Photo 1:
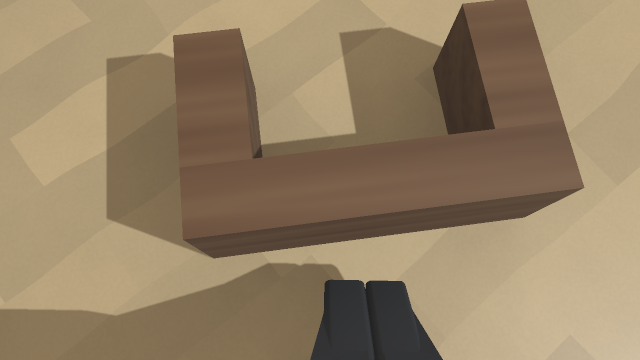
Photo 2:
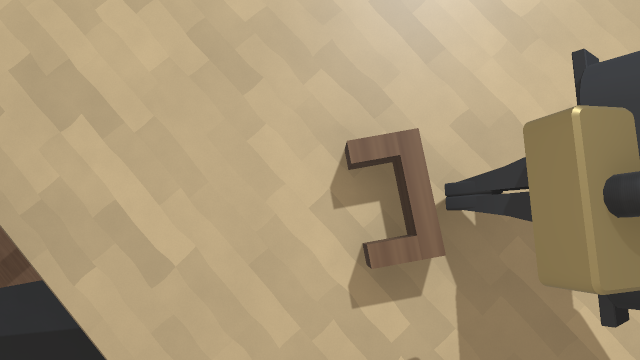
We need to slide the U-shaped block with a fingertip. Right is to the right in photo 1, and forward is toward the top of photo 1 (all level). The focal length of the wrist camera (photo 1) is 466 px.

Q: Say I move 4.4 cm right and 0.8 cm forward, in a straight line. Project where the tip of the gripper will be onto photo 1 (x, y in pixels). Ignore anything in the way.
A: [561, 270]

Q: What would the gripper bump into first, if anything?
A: Nothing

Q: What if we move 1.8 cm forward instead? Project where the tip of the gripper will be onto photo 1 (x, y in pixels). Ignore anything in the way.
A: [361, 223]

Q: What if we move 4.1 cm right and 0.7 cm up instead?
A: [569, 304]
